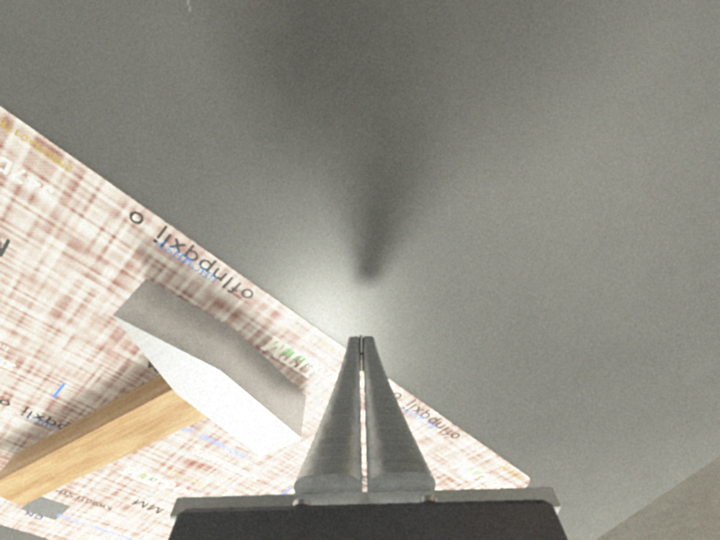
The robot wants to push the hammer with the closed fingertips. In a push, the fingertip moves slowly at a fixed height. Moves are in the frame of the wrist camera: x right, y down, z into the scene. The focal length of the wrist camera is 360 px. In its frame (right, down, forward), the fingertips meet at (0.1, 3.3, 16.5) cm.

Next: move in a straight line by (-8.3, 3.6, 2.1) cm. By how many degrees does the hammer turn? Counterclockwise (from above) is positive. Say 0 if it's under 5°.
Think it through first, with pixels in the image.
The push goes from (361, 341) to (200, 403).
In the image, it goes mostly left.
The center of mass is at (217, 386). Projected to the push's height, it's at (212, 399).
The push's line passes through the center of mass.
Pushing left, through the center of mass, slides it with almost no turn.
Answer: 0

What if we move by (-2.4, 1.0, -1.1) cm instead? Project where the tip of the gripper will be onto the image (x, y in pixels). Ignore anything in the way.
(304, 370)

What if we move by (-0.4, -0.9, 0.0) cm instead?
(351, 321)
